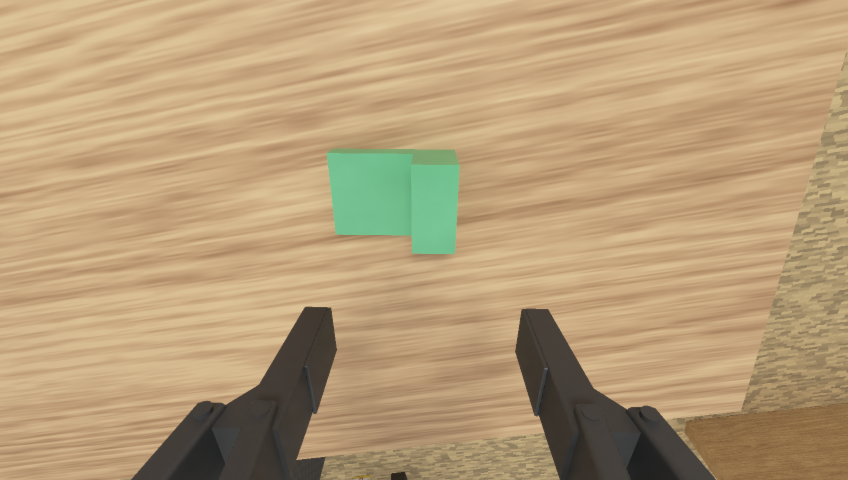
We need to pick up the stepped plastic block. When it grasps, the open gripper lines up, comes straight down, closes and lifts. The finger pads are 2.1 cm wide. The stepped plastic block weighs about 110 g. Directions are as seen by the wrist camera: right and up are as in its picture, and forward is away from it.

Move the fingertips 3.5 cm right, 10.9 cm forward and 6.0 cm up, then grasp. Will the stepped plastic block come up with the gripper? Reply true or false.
false
